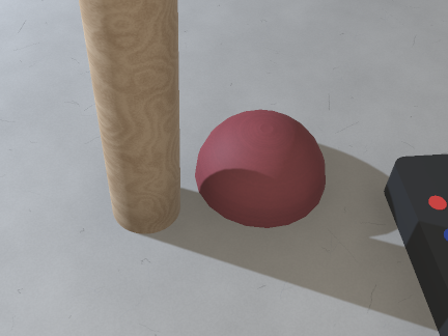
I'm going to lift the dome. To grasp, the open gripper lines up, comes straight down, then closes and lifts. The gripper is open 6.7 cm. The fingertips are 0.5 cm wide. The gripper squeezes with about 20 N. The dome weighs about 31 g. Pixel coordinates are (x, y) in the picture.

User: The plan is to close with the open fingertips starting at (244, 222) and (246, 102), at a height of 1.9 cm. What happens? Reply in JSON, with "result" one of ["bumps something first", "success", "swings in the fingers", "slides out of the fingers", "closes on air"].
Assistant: {"result": "slides out of the fingers"}
